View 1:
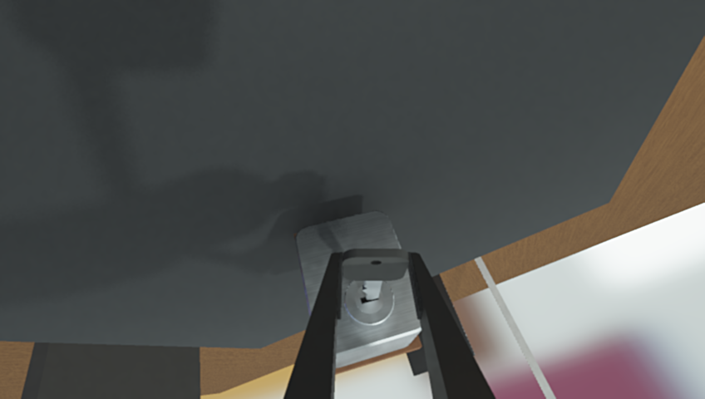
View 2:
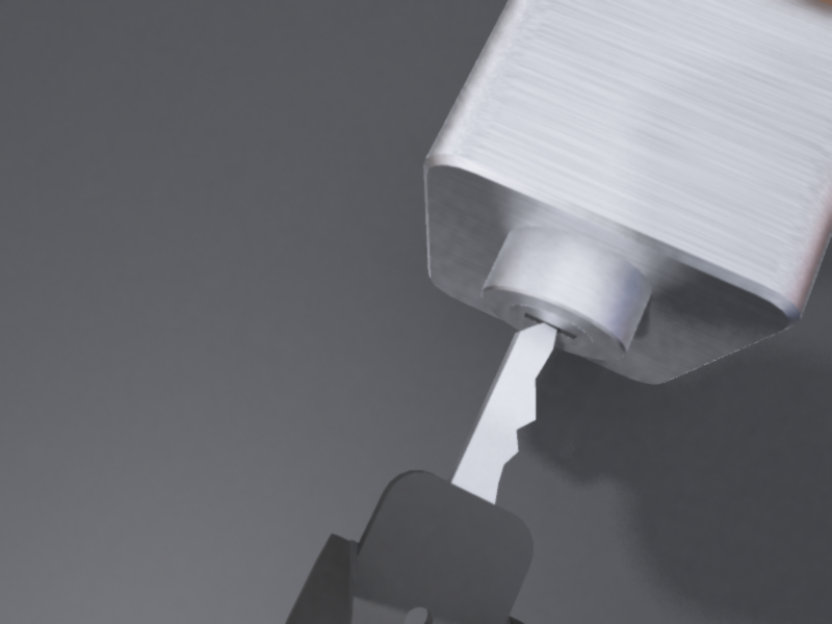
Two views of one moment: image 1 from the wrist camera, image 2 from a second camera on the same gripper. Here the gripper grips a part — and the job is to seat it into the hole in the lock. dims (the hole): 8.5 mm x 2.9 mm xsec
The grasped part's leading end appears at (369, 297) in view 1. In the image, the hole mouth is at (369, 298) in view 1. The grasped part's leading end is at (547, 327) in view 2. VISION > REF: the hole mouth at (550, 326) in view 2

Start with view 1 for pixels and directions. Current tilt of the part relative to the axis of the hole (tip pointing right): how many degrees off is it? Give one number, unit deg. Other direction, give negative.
0
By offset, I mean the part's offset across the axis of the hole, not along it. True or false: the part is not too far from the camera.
False
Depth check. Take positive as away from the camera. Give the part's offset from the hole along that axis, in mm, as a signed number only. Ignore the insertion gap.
+0.7
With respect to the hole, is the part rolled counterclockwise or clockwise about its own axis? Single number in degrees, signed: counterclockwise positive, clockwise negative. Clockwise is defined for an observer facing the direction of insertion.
-15
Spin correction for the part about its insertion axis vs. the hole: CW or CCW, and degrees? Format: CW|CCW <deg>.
CCW 15
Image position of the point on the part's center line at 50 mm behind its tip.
(376, 254)
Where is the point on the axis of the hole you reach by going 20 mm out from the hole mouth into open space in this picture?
(371, 285)
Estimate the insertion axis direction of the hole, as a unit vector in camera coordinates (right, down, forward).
[0.00, 0.55, 0.83]
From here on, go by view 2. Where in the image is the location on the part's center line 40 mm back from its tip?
(436, 572)
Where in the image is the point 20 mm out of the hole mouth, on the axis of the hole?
(496, 444)
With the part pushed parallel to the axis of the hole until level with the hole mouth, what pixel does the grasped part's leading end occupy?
(547, 326)
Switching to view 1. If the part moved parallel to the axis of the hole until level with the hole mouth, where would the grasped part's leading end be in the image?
(369, 297)
